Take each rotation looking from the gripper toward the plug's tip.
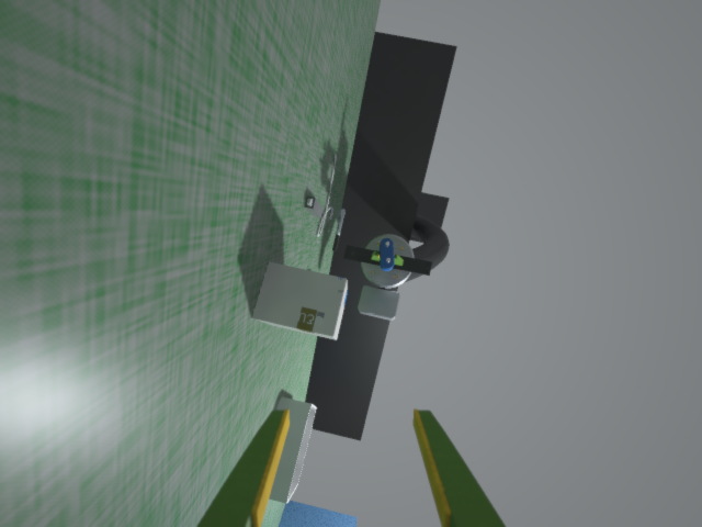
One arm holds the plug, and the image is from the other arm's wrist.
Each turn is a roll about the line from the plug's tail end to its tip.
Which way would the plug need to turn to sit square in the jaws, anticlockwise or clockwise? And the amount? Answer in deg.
Anticlockwise, 15°
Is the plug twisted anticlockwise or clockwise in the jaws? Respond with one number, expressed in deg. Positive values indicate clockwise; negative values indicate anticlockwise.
15
